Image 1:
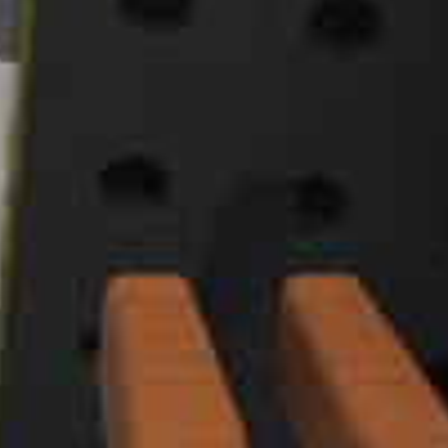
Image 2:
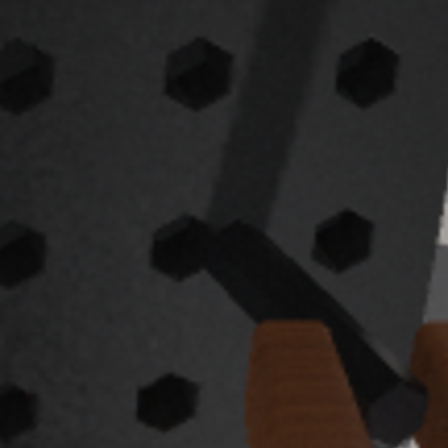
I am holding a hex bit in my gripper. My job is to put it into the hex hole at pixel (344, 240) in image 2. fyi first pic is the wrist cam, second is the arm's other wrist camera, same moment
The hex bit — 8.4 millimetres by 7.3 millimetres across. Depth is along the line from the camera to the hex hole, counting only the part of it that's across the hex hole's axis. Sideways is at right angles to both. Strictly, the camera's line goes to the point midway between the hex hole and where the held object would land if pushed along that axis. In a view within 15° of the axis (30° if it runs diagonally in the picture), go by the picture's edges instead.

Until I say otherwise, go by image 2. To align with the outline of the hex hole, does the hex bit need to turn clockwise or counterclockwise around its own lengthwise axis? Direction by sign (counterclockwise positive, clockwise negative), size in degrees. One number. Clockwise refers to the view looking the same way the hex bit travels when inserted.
-1.3

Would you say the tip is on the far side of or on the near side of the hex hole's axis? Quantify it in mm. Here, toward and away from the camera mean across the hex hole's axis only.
9.1 mm to the near side

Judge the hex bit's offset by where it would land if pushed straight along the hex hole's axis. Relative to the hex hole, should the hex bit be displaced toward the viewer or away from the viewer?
Away from the viewer

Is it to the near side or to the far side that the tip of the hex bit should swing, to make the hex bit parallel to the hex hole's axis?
far side

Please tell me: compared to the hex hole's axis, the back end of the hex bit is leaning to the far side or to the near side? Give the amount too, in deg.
6.1 degrees to the far side

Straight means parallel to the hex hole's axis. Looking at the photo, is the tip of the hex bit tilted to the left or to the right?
To the left.

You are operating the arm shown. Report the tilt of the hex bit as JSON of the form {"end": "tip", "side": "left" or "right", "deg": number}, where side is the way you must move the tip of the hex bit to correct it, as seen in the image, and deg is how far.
{"end": "tip", "side": "right", "deg": 7.4}

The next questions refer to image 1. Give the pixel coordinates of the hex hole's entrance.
(133, 189)

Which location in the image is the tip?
(262, 204)

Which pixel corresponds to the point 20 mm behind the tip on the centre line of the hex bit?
(248, 288)

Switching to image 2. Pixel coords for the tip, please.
(232, 249)

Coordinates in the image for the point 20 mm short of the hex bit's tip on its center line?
(314, 331)

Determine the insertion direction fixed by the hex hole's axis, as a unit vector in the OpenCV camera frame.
[-0.15, -0.52, 0.84]

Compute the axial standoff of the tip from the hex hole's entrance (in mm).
0.7

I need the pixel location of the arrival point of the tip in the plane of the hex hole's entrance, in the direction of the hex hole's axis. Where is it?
(230, 246)

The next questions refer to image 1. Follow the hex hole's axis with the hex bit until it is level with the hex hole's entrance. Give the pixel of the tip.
(261, 202)
